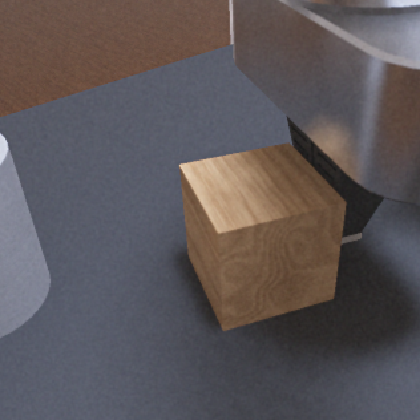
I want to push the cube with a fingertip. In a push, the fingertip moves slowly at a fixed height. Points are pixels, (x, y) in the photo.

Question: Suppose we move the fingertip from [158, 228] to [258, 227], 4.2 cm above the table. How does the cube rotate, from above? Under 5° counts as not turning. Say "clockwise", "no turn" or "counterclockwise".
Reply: counterclockwise
